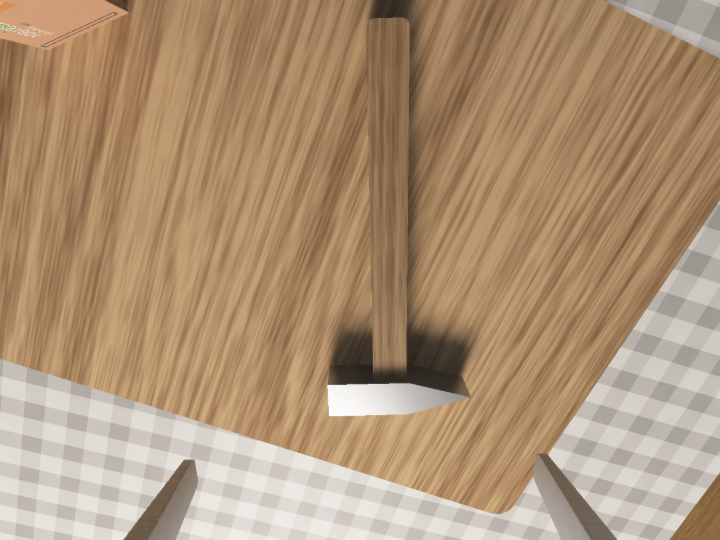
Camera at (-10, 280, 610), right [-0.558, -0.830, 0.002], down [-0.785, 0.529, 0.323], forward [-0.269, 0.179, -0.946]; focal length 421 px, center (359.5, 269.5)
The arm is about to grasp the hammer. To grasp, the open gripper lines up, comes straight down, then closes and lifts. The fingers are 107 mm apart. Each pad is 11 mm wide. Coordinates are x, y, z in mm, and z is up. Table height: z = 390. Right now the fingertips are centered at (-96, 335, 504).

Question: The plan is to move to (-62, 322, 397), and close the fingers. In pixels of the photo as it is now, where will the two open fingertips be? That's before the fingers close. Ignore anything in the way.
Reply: (247, 260) and (449, 256)

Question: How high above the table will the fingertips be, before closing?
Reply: 7 mm

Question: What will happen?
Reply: It swings in the fingers, since they grip too far from its center of mass.
